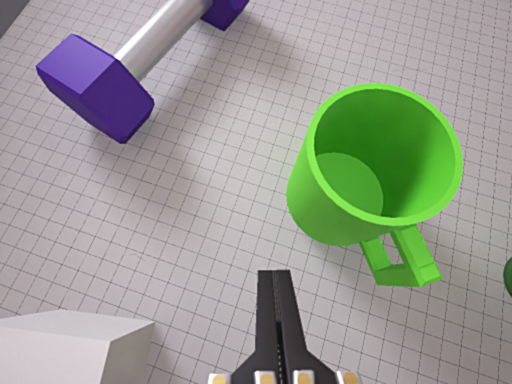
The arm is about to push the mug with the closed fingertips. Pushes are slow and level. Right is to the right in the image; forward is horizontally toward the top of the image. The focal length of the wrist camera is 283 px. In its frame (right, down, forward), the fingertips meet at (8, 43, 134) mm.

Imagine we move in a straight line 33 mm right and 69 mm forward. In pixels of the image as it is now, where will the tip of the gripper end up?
(330, 150)

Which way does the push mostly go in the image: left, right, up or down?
up

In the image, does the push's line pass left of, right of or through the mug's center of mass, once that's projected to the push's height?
Left of it

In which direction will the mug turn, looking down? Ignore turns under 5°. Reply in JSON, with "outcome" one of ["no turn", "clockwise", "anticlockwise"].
{"outcome": "clockwise"}

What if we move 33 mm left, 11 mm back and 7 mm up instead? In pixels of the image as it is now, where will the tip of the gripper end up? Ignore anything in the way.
(199, 310)
